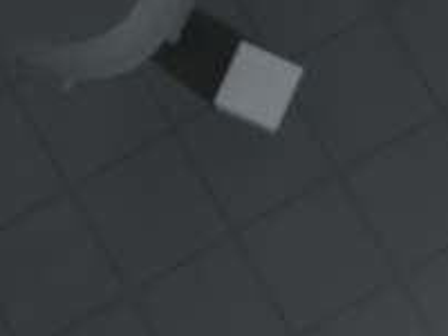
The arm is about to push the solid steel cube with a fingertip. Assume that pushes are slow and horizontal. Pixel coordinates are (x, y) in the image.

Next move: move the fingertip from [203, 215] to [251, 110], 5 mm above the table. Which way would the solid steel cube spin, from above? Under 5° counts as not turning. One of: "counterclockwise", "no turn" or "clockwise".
no turn
